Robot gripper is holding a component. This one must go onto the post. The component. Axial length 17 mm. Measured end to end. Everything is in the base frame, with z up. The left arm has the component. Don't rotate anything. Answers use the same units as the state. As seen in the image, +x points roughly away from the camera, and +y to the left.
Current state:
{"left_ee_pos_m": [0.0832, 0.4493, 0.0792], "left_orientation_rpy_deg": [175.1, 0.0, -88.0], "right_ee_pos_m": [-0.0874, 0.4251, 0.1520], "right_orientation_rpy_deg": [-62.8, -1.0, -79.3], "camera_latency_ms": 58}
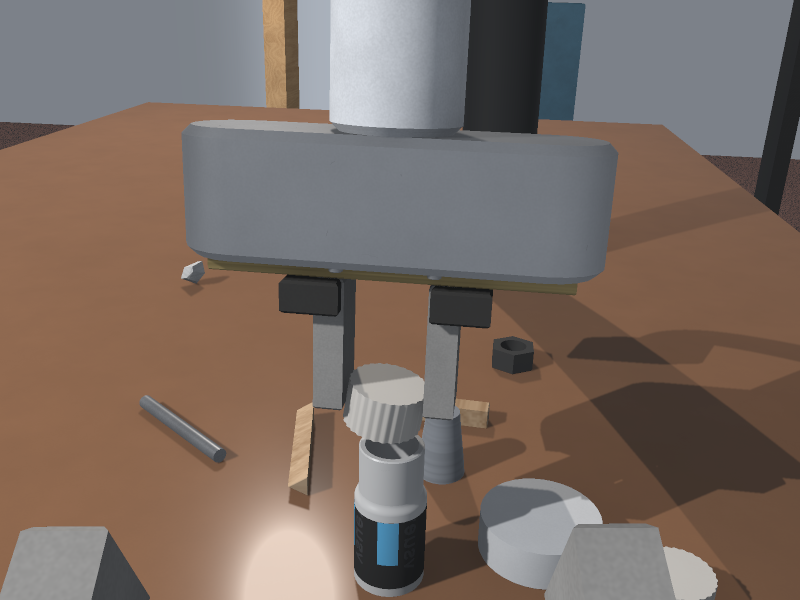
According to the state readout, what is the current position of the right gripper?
[-0.0874, 0.4251, 0.1520]

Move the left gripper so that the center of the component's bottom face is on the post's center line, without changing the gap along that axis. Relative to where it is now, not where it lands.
[-0.0020, -0.0046, 0.0000]
